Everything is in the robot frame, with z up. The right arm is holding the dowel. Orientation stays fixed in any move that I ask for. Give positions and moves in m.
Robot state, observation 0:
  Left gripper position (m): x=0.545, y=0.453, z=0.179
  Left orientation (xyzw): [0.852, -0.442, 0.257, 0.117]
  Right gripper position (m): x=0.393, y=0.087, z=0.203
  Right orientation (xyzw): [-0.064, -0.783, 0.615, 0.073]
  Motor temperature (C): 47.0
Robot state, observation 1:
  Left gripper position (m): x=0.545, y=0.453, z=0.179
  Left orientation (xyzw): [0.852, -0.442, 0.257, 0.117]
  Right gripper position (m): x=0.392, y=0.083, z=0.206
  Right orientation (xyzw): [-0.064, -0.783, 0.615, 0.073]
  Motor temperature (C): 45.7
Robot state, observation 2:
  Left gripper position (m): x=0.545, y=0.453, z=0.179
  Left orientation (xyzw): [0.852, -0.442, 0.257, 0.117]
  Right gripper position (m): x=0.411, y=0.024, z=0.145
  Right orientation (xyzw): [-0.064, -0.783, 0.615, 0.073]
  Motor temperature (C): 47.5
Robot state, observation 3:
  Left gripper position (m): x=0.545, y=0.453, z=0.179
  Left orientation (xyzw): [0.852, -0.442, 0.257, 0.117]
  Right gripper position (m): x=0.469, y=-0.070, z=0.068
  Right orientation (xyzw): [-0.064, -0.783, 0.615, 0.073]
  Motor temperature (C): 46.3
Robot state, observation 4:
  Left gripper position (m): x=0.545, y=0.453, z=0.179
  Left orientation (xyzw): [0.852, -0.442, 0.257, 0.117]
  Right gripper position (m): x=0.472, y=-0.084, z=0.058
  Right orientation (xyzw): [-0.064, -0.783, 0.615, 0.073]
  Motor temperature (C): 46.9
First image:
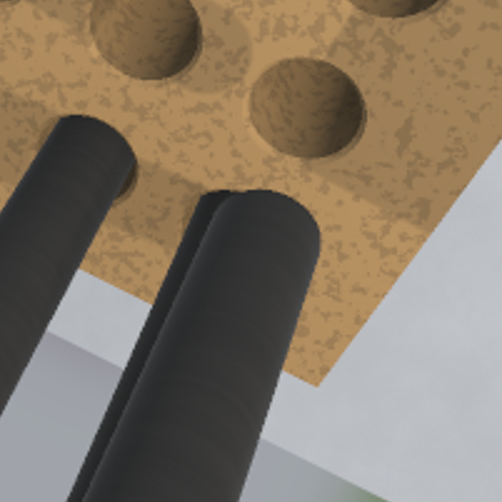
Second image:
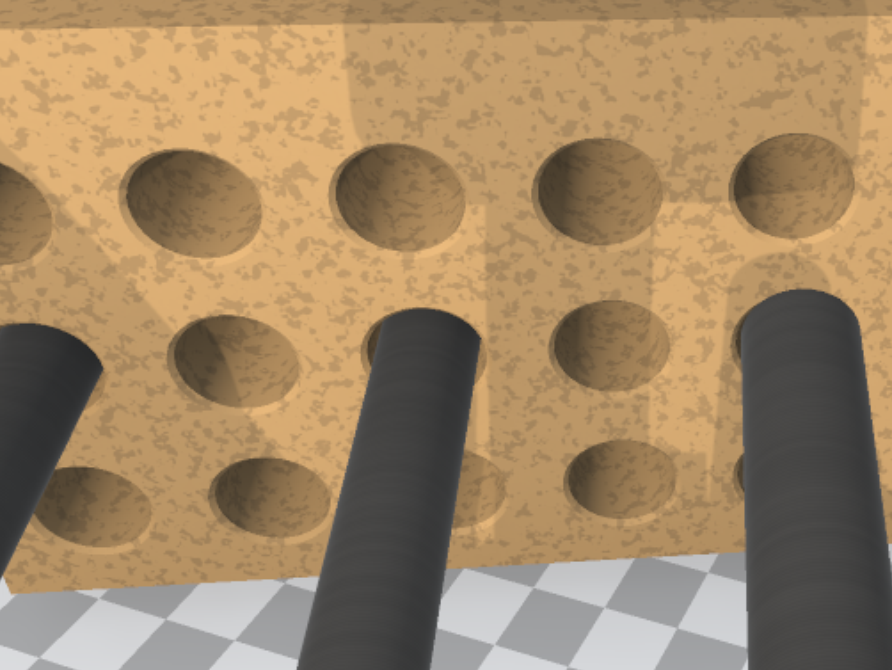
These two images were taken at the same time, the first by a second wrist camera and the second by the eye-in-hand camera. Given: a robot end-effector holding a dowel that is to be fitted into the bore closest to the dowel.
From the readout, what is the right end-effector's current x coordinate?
0.472 m
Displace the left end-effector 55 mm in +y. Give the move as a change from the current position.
x=0.000, y=0.055, z=0.000
